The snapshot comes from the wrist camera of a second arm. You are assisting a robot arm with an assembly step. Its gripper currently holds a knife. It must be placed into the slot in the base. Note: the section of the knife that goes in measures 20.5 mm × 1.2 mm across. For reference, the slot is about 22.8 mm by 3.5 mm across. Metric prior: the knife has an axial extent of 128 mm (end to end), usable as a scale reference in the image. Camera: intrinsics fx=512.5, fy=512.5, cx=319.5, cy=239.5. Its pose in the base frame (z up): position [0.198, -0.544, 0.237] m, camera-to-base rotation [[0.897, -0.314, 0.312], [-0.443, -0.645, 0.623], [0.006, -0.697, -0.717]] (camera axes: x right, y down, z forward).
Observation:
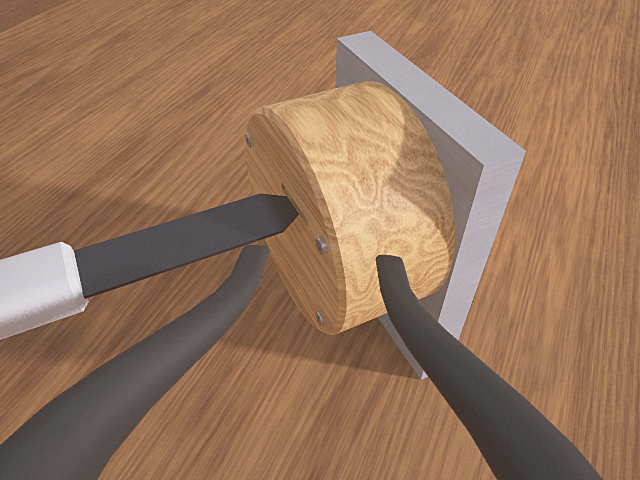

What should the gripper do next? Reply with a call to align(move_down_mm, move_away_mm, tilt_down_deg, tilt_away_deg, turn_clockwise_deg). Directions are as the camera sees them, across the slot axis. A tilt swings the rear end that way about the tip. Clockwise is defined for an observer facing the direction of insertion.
align(-0.1, 0.4, 0, 0, 0)

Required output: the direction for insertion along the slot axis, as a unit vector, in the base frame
[1.00, 0.00, 0.00]

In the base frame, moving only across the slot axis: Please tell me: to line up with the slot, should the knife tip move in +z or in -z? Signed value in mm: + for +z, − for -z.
-0.2

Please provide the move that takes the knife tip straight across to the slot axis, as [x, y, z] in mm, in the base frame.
[0.0, 0.4, -0.2]

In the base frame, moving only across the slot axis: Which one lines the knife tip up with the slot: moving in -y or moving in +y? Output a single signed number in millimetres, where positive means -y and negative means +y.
-0.4
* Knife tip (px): [292, 205]
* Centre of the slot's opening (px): [294, 204]
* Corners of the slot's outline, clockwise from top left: [281, 181], [308, 221], [308, 228], [281, 189]
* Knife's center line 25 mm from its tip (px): [224, 227]
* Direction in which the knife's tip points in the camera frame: [0.90, -0.31, 0.31]
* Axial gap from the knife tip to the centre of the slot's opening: 0.8 mm
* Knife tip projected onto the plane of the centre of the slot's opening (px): [294, 204]
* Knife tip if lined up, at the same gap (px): [292, 205]
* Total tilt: 0 degrees
